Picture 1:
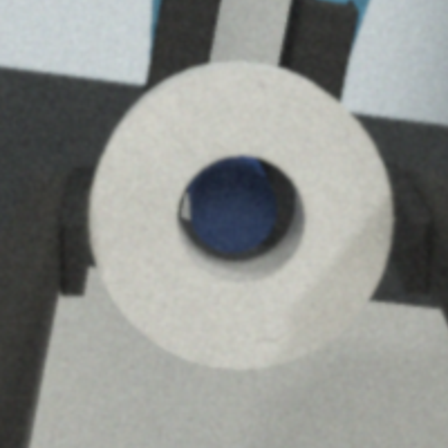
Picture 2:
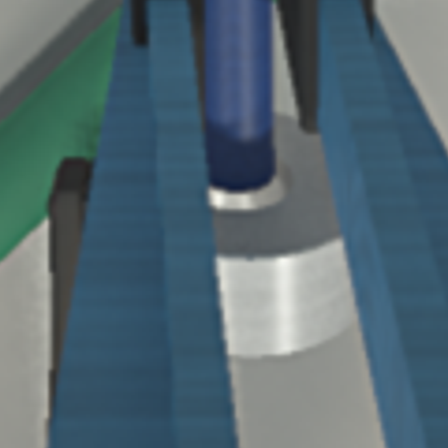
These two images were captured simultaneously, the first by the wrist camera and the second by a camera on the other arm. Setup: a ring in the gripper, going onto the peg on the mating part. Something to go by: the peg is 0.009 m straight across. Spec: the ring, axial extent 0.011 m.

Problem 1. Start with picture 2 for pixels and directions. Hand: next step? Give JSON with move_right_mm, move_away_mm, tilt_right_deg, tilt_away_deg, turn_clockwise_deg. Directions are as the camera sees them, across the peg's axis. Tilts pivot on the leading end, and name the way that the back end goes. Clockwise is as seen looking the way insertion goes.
{"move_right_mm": -0.3, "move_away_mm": 0.8, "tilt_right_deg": 0, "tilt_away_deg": 0, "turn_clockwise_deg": 0}
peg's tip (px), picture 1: (233, 208)
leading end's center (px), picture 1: (236, 202)
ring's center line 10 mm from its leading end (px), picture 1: (240, 217)
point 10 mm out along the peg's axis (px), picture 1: (237, 223)
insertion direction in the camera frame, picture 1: [-0.02, -0.04, 1.00]
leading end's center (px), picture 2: (236, 176)
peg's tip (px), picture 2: (234, 170)
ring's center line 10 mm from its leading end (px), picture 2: (238, 258)
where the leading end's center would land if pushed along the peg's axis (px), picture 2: (236, 174)
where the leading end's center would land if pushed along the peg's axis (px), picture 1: (236, 201)
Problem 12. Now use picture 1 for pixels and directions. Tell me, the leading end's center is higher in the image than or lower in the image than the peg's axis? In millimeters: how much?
higher, 0.7 mm
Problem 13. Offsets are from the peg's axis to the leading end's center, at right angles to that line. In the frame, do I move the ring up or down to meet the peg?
down
